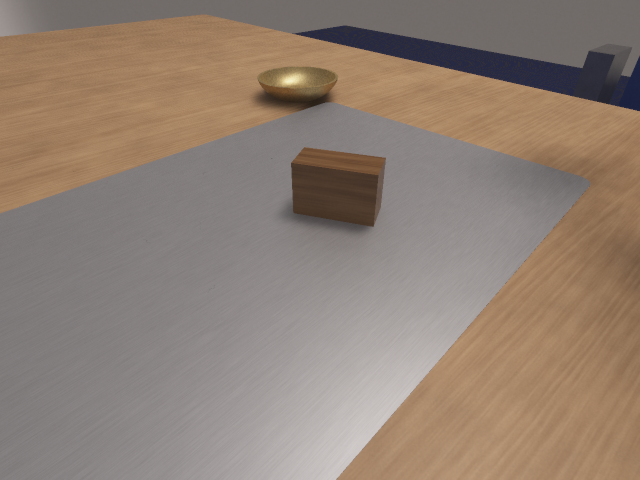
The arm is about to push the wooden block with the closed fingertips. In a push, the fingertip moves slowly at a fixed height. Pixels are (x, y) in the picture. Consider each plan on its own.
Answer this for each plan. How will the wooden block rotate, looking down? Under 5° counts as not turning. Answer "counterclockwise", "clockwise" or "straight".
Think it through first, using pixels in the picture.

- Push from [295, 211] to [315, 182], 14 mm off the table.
Center of mass: [338, 186]
Looking along the push, its line passes 17 mm left of the center of mass.
Pushing on the left turns it clockwise.
Answer: clockwise

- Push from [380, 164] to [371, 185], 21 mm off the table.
Center of mass: [338, 186]
Looking along the push, its line passes 21 mm left of the center of mass.
Pushing on the left turns it clockwise.
Answer: clockwise

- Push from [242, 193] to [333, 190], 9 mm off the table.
Center of mass: [338, 186]
Looking along the push, its line passes 10 mm left of the center of mass.
Pushing on the left turns it clockwise.
Answer: clockwise
